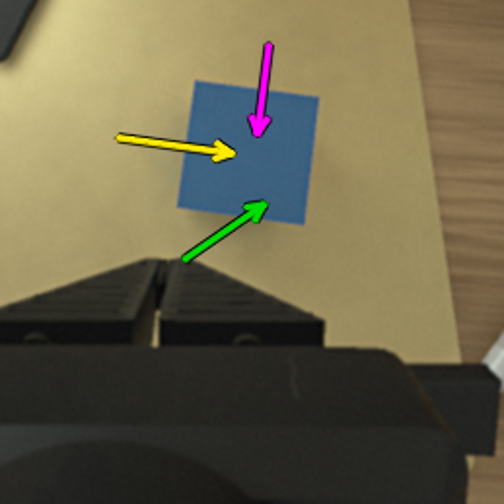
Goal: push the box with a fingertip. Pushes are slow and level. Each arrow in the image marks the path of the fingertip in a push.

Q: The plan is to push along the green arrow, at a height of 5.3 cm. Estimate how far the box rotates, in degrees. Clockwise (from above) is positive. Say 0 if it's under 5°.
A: -16

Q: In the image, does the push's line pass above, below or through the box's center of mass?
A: Below it

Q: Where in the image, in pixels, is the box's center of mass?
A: (242, 157)

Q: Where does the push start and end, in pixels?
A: From (185, 258) to (263, 204)
